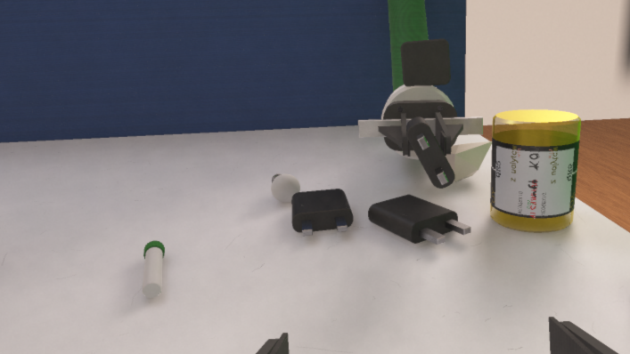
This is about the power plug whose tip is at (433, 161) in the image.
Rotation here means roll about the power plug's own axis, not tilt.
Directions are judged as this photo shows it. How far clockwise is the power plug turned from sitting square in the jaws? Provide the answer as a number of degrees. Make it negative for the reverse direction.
-27
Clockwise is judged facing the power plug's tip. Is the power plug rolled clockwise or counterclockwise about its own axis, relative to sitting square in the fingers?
counterclockwise
